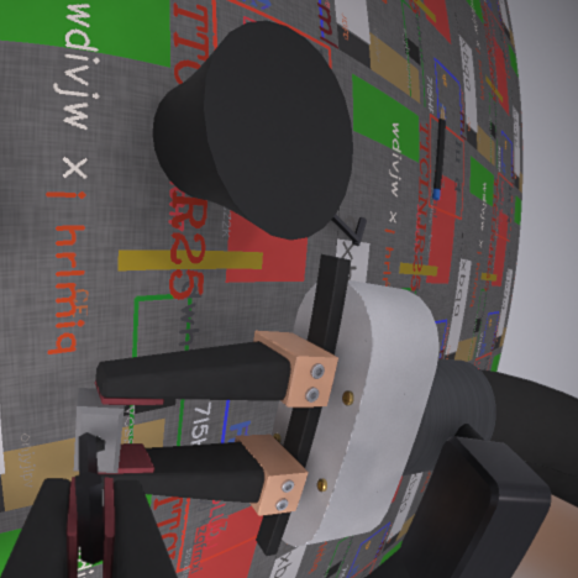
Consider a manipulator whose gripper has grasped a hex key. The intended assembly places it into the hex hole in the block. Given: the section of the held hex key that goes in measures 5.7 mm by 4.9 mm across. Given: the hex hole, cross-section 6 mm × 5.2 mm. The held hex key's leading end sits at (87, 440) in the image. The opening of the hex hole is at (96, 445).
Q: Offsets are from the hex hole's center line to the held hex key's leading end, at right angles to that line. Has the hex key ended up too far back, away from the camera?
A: No
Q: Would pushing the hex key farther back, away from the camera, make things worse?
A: No
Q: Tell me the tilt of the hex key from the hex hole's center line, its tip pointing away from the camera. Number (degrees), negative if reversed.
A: 0.5
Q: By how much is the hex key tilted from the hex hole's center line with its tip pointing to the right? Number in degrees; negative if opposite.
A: -2.0
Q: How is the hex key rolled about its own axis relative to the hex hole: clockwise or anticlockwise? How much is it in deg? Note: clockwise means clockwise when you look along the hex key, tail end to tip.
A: 5.8° anticlockwise
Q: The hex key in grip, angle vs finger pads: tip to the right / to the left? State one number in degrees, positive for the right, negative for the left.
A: -2.6
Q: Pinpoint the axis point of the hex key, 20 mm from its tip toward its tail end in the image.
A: (88, 476)
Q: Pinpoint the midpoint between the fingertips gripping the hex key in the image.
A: (91, 504)
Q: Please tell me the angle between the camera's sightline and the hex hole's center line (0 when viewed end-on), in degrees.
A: 28.9
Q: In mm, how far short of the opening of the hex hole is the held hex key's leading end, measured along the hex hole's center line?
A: 1 mm
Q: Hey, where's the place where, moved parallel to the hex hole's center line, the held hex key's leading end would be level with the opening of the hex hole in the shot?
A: (87, 438)
